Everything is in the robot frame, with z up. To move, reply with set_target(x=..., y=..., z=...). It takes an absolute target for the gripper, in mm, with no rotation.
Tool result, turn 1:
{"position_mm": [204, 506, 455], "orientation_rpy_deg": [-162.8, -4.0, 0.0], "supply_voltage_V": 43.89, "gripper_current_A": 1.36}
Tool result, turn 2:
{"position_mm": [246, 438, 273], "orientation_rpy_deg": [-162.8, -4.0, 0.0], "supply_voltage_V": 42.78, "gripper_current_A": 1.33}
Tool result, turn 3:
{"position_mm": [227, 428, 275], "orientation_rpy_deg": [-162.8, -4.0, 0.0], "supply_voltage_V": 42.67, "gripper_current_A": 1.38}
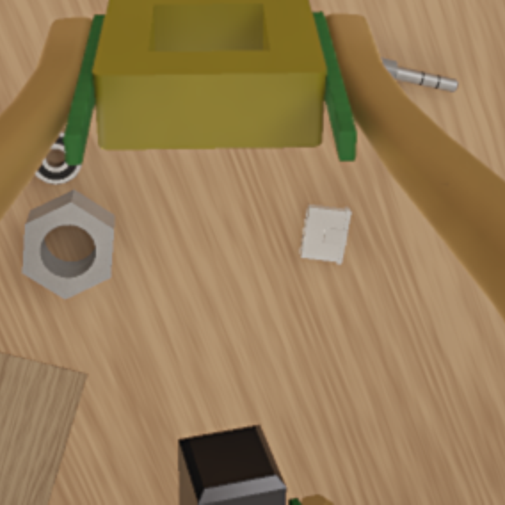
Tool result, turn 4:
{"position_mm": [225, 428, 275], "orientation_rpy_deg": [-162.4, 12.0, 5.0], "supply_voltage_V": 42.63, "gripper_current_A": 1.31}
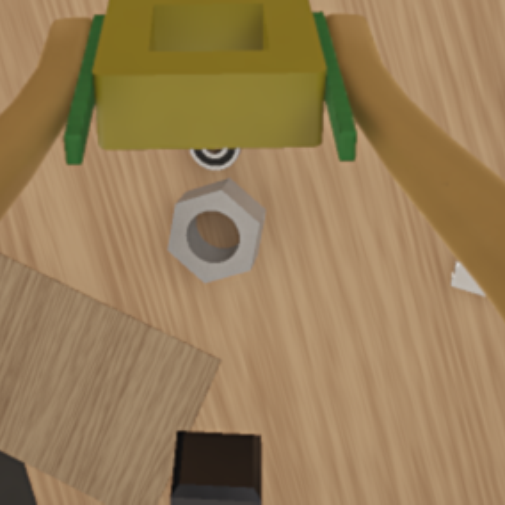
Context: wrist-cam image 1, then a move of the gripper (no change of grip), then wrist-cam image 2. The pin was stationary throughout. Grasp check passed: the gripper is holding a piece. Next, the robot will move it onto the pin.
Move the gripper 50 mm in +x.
set_target(x=275, y=428, z=275)
